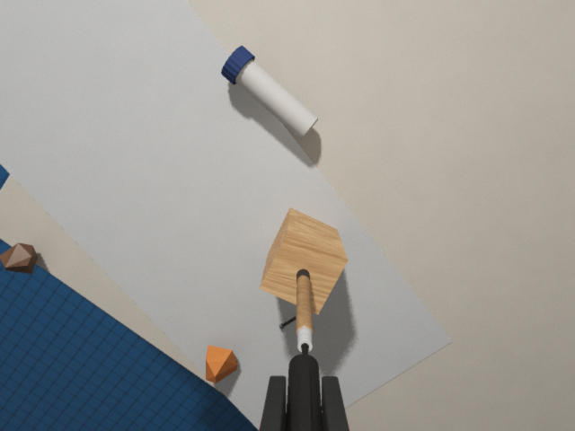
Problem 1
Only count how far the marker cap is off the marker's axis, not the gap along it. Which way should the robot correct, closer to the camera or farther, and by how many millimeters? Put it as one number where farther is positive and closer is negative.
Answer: +1.1 mm

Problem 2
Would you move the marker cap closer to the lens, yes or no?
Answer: No

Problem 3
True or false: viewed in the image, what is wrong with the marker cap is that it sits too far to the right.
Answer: False

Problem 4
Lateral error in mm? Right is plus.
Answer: -0.7 mm
